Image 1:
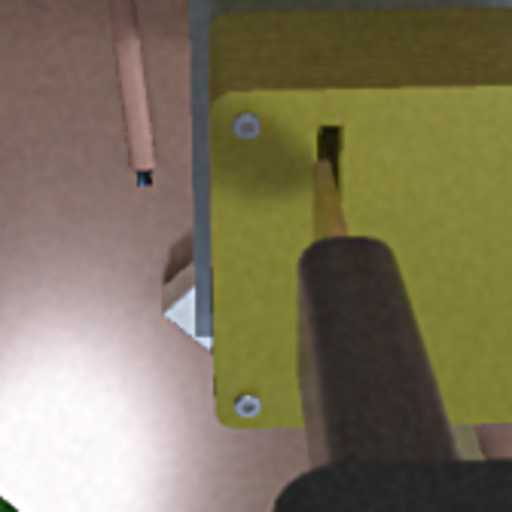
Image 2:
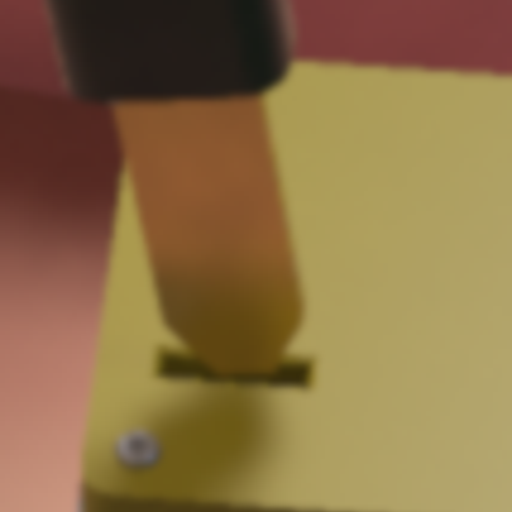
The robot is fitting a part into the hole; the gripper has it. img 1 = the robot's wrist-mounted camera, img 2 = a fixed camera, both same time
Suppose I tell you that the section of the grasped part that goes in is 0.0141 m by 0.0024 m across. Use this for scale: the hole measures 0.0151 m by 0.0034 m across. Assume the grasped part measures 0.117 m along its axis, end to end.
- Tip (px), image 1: [316, 184]
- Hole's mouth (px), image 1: [328, 170]
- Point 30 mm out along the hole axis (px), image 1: [350, 285]
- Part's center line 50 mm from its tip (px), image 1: [352, 345]
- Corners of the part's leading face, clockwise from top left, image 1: [312, 167], [320, 167], [320, 201], [312, 202]
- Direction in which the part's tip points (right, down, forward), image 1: [0.00, -0.25, 0.97]
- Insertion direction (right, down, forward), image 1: [-0.01, -0.39, 0.92]
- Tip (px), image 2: [246, 369]
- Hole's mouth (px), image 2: [234, 367]
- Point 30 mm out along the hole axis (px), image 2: [237, 154]
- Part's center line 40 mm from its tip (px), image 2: [184, 81]
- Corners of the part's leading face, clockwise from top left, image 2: [219, 366], [274, 364], [273, 372], [218, 374]
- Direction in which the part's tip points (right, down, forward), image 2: [0.15, 0.72, 0.68]
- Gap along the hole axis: 1.9 mm
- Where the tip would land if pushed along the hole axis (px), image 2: [246, 382]
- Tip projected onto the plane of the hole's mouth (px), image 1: [315, 178]
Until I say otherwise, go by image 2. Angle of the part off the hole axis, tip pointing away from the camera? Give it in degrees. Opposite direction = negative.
0
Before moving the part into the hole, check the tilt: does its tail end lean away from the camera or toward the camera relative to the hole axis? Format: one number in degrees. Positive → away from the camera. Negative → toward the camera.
0
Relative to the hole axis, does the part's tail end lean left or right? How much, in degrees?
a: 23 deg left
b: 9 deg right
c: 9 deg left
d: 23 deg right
c
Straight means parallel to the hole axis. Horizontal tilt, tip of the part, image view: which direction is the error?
Right
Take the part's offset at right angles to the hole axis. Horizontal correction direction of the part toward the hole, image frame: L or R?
L
